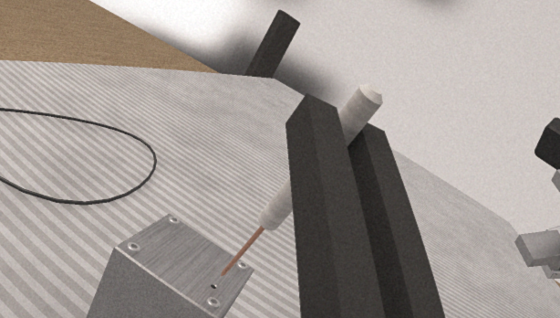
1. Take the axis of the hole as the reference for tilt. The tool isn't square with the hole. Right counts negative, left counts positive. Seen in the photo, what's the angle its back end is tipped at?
-6°
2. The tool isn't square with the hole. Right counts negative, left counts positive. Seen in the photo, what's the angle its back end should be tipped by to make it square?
6°
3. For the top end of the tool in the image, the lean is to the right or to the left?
right
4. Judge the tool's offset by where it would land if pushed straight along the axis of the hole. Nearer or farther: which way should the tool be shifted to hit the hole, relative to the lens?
Nearer
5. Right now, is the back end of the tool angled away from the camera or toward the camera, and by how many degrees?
Toward the camera, 19 degrees
